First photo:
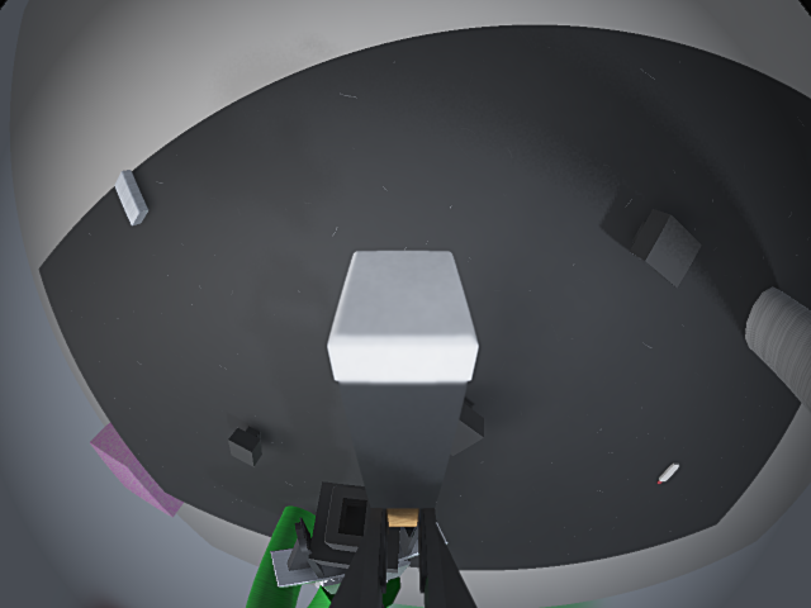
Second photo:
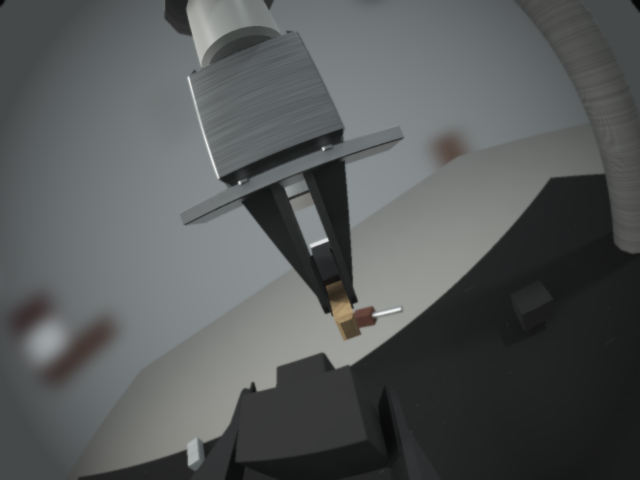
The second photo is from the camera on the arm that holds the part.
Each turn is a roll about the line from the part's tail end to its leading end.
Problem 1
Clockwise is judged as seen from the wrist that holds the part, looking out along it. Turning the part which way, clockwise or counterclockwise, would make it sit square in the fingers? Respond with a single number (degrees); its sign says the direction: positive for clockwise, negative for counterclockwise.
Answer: +23
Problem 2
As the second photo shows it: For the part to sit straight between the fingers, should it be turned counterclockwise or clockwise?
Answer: Clockwise
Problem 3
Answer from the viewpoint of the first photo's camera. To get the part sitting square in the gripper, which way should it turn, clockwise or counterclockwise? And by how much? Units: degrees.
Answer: 23 degrees counterclockwise
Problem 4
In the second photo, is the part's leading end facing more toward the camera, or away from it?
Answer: Away
